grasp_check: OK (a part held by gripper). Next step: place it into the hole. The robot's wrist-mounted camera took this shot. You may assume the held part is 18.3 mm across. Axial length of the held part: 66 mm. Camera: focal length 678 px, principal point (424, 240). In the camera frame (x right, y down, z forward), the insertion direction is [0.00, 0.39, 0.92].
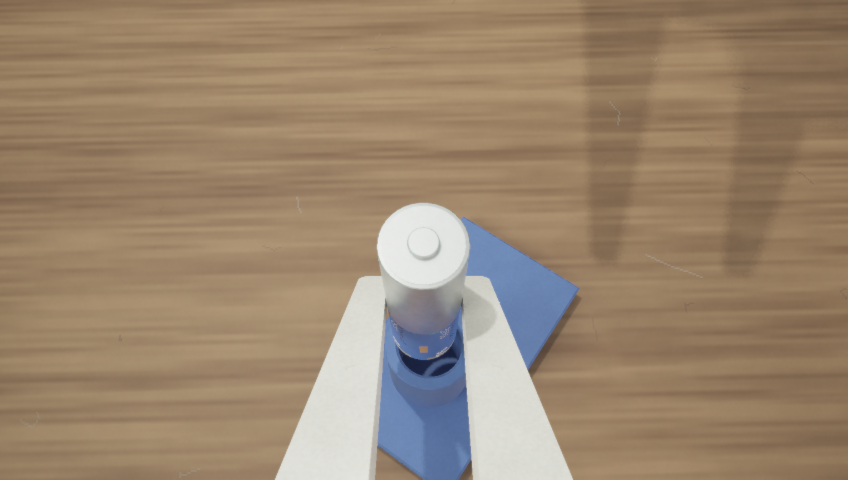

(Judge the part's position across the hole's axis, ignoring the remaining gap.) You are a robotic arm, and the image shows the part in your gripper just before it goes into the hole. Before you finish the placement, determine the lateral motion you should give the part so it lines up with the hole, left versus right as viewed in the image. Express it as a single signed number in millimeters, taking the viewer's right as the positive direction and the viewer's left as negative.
+2 mm
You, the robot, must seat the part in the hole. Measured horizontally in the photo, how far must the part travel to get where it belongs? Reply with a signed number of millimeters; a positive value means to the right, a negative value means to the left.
+2 mm
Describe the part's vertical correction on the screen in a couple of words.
Move it down
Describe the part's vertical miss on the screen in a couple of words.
Too far up
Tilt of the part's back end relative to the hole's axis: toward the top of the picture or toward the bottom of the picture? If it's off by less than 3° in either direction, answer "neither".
neither
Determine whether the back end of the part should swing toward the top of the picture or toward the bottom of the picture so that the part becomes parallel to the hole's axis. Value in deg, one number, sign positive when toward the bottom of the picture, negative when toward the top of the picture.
-1
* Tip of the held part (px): (424, 328)
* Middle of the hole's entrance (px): (430, 344)
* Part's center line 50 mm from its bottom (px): (423, 269)
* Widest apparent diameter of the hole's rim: 64 px
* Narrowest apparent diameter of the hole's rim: 62 px
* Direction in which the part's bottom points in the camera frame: [0.00, 0.37, 0.93]
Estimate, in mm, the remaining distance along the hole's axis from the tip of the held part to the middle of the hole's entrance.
Hard to tell when looking along the axis: about 0 to 18 mm. A look from the side would help.
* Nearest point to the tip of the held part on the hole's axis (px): (430, 334)
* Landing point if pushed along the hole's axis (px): (424, 337)
